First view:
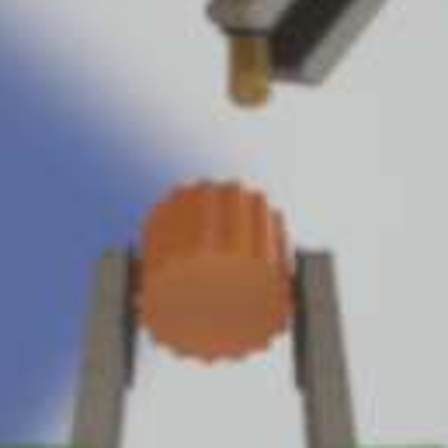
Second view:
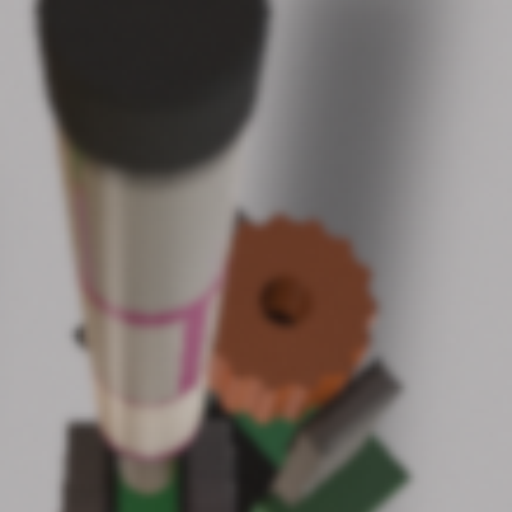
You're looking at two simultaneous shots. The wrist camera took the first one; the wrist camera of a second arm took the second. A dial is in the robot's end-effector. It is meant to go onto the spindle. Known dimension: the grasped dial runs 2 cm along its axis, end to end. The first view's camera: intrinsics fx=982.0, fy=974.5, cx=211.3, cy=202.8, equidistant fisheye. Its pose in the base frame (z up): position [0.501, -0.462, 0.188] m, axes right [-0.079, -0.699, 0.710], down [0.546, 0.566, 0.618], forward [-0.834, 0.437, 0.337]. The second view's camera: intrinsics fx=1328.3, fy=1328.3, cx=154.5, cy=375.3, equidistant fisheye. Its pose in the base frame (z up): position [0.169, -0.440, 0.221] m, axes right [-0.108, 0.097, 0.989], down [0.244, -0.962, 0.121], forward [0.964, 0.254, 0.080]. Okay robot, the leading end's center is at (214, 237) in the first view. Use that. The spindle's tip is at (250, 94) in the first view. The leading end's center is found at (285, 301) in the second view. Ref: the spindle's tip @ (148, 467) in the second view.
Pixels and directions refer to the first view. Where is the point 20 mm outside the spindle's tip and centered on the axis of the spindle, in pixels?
(253, 161)
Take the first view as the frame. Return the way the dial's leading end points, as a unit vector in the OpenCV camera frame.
[0.01, -0.61, 0.80]
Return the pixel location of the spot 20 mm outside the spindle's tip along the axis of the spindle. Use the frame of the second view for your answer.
(147, 491)
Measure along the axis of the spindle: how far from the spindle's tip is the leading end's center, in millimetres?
0 mm
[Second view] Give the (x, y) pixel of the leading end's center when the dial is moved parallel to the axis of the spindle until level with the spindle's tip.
(285, 300)
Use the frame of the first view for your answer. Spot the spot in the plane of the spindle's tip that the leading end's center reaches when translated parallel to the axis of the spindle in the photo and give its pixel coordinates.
(214, 237)
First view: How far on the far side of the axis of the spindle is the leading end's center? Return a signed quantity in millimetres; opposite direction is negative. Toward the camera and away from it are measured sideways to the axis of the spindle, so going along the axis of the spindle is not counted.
31
